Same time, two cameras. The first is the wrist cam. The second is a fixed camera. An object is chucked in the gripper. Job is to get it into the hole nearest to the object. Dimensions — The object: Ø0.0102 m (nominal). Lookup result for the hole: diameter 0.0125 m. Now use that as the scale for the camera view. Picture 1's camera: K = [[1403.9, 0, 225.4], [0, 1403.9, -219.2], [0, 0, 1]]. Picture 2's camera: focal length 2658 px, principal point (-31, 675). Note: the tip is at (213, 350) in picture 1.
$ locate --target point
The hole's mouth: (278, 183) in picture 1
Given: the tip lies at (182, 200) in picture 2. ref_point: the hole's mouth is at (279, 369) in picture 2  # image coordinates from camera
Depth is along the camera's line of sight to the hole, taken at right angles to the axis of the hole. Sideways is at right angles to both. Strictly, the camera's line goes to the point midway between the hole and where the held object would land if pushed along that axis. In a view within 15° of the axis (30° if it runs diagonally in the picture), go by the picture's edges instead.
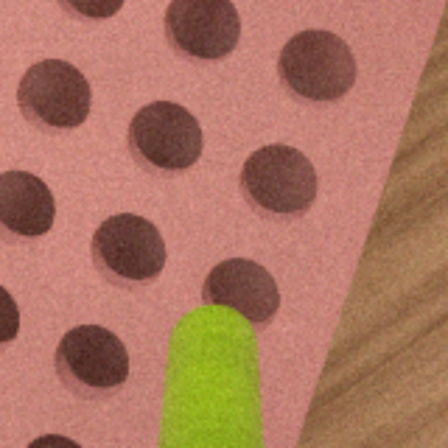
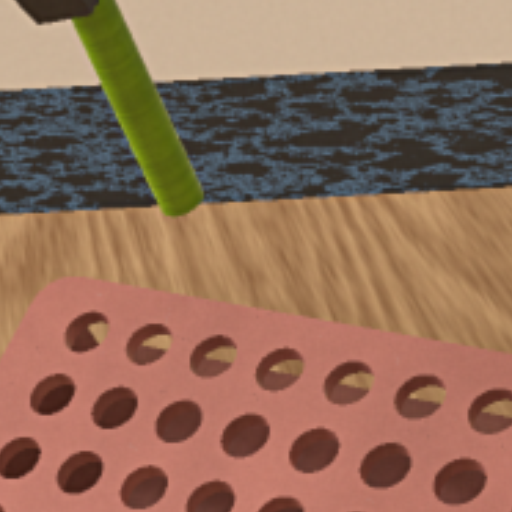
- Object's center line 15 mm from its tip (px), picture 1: (211, 409)
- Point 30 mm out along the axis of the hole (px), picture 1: (247, 248)
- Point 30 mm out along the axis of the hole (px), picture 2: (235, 295)
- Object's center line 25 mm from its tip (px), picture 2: (142, 114)
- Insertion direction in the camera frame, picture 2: [0.43, 0.48, 0.76]
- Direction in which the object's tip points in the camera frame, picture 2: [0.40, 0.63, 0.67]
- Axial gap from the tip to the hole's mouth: 63.7 mm
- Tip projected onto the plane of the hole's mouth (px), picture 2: (280, 363)
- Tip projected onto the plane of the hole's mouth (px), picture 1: (288, 183)
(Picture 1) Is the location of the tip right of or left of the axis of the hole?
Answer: Right
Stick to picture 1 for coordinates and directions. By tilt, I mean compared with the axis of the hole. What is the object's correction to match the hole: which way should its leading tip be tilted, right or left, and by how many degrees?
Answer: Right, 9 degrees
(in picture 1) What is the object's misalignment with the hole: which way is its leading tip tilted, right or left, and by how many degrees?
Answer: Left, 9 degrees
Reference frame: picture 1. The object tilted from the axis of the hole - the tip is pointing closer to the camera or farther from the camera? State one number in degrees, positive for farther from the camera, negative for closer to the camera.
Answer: 5
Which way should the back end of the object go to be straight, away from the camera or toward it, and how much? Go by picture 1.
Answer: Away from the camera, 5 degrees.
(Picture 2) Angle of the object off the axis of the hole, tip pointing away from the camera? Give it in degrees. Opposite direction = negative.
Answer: -9
